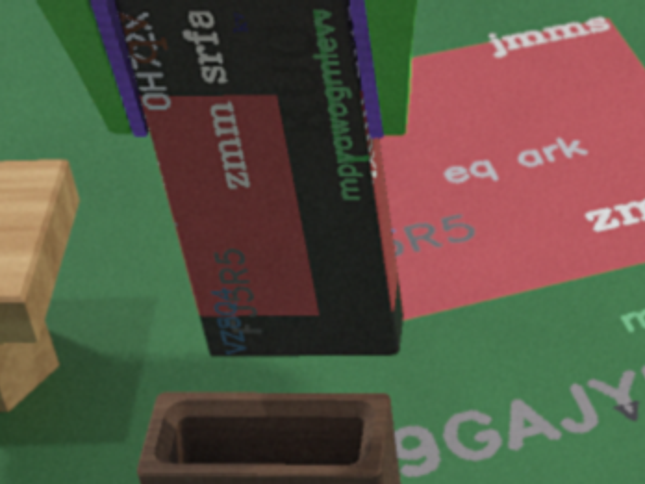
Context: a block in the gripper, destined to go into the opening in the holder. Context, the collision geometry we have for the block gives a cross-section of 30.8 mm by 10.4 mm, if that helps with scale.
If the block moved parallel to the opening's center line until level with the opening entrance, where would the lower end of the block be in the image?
(318, 401)

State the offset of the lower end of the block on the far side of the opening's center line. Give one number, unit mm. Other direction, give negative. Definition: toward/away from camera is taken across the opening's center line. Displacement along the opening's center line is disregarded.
4.9

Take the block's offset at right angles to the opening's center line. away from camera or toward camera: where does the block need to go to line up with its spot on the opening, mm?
toward camera, 4.9 mm

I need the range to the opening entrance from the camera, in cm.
26.9 cm

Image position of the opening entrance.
(265, 432)

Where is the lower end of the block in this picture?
(307, 334)

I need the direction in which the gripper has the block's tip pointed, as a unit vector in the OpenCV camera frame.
[0.03, 0.67, 0.75]

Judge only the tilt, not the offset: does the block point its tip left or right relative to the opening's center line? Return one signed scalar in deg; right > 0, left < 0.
1.4

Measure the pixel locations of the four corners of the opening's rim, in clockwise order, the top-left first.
(177, 408), (364, 408), (357, 456), (164, 456)

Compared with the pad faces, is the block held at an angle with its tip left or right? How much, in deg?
1.5 degrees right

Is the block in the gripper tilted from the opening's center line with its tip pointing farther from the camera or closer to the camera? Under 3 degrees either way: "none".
none

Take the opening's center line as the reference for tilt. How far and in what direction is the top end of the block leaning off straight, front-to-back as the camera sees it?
2.0° toward the camera

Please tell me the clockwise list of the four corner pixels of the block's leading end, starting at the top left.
(218, 313), (404, 311), (399, 356), (208, 358)

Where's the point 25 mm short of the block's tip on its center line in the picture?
(283, 215)

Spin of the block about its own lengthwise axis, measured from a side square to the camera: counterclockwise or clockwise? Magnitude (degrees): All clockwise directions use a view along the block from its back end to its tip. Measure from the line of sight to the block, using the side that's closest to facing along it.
14.7 degrees clockwise
